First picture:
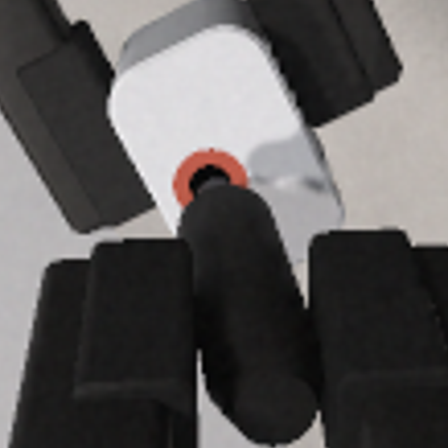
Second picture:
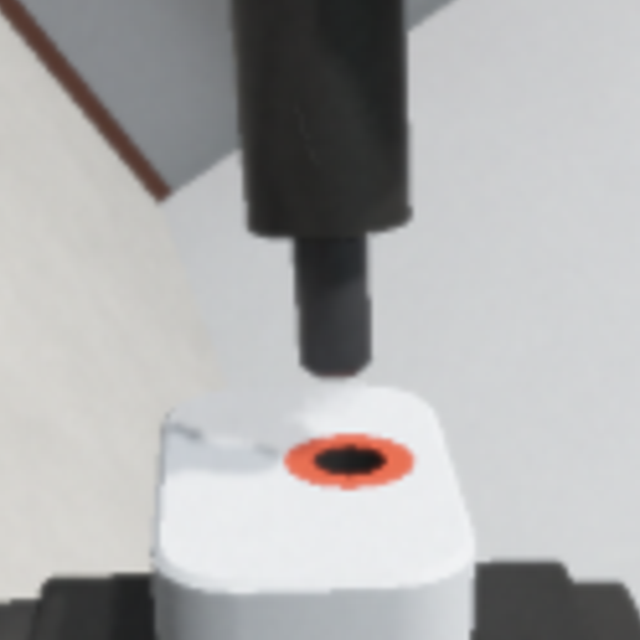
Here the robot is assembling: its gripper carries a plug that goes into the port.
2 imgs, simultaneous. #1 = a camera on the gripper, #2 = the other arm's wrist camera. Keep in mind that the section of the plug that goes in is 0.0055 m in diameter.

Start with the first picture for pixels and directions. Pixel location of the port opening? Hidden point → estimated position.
[210, 185]
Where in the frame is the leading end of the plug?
[216, 195]
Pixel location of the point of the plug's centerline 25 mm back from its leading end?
[240, 281]
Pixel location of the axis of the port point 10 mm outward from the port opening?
[212, 209]
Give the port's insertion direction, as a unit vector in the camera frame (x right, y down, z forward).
[-0.03, -0.38, 0.92]
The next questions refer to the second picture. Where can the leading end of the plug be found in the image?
[336, 372]
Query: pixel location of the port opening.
[349, 460]
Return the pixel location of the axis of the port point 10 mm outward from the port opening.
[350, 337]
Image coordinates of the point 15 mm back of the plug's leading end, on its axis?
[325, 165]
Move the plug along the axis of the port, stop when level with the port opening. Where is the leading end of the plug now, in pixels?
[336, 465]
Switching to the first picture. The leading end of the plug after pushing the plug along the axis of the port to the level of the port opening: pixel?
[215, 177]
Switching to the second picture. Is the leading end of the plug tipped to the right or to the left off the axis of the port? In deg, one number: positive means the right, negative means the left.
3
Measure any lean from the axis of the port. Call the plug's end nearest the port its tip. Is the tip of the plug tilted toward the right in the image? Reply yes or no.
yes
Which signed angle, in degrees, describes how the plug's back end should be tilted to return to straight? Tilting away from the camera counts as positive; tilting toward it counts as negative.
-5°
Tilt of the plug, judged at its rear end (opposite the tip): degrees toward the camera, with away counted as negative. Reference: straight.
-5°
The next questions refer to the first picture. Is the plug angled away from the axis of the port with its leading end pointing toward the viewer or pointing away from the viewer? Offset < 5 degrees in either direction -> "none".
none
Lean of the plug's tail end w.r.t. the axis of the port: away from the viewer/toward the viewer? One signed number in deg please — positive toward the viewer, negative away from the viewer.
-4
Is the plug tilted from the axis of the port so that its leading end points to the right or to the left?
left
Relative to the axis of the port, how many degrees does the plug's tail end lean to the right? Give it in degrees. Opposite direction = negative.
4
